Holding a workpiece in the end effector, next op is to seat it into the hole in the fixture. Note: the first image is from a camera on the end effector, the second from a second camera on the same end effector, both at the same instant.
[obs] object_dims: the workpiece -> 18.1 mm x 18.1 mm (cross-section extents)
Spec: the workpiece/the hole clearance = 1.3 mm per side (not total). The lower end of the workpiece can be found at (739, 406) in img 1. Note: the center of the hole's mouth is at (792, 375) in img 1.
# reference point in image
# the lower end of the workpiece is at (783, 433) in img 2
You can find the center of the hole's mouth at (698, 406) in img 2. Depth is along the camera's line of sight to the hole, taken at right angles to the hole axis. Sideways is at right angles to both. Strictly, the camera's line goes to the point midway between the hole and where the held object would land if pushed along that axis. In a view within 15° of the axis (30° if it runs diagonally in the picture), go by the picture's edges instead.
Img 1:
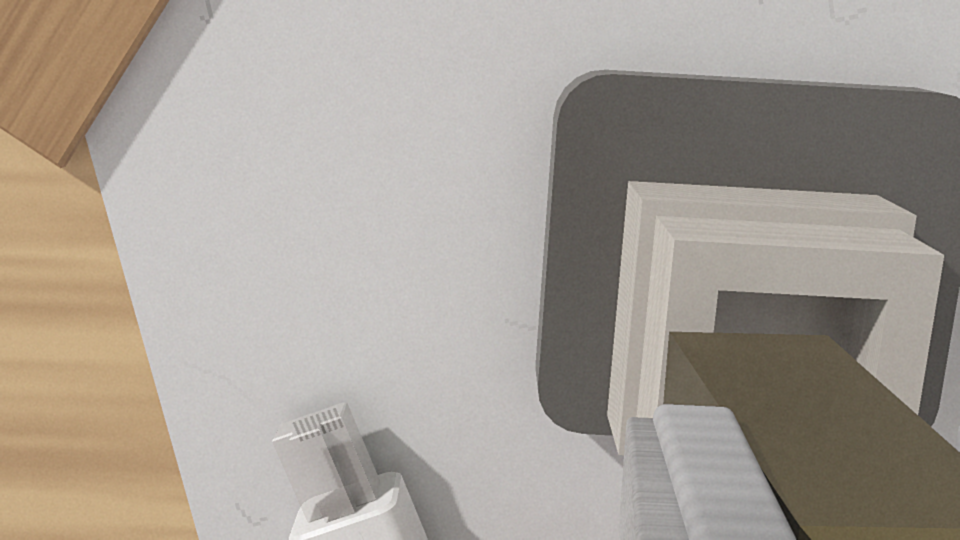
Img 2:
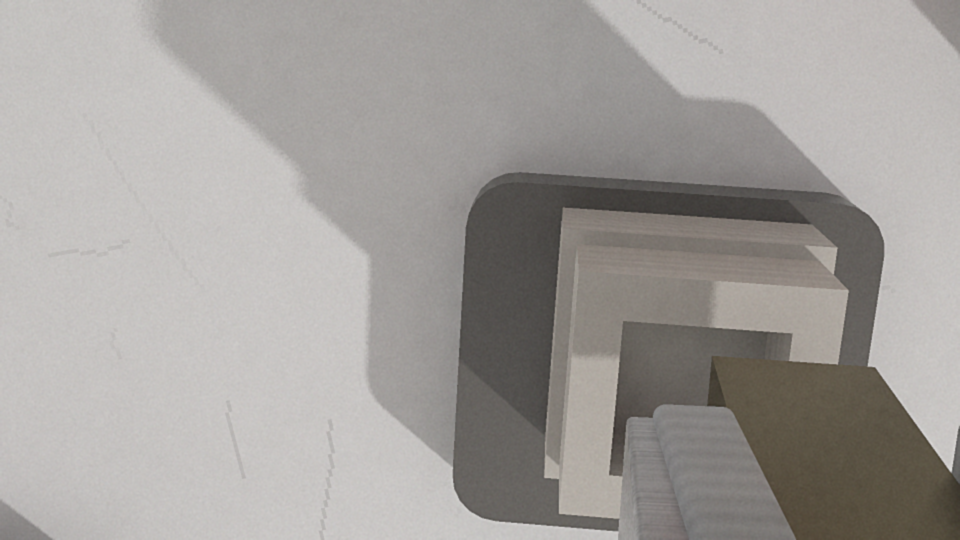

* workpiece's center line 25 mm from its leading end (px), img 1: (809, 504)
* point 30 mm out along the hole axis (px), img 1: (875, 479)
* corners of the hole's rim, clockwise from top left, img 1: (718, 290), (887, 299), (863, 457), (700, 448)
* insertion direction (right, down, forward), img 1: [0.01, -0.24, 0.97]
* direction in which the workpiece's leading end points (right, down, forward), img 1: [-0.03, -0.24, 0.97]
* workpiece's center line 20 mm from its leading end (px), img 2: (815, 511)
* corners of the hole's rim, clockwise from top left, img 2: (623, 320), (792, 333), (772, 488), (608, 475)
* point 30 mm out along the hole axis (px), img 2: (736, 517)
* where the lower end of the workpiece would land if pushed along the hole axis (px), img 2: (768, 404)
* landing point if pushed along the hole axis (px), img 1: (722, 378)
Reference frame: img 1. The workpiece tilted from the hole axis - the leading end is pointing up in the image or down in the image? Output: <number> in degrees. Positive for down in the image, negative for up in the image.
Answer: 0
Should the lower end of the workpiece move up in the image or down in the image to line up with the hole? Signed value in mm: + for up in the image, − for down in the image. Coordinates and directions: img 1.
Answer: 0.5
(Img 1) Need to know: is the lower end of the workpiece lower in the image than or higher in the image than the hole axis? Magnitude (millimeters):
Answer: lower, 0.5 mm
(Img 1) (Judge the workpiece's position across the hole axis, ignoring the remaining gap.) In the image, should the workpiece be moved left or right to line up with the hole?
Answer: Right
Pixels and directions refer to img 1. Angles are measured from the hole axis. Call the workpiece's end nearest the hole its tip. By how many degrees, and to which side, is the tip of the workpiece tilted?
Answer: 2° to the left
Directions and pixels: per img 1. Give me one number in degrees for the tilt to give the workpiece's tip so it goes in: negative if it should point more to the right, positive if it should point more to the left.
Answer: -2°
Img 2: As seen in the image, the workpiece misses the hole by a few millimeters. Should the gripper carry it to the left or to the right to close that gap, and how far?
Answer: To the left, 8.0 mm
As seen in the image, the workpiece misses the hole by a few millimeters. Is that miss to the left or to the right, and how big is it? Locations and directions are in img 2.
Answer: To the right, 8.0 mm
